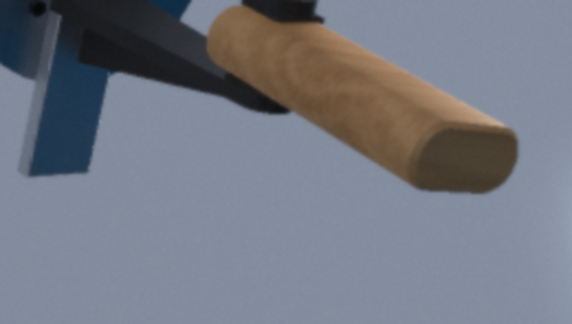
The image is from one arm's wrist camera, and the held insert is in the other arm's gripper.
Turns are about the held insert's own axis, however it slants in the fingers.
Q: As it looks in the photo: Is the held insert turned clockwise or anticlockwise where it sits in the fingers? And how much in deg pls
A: Clockwise, 6°
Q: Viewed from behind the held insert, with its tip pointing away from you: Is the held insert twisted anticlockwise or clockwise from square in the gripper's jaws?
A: Anticlockwise
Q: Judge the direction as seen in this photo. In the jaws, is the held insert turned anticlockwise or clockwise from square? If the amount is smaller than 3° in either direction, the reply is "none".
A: Clockwise
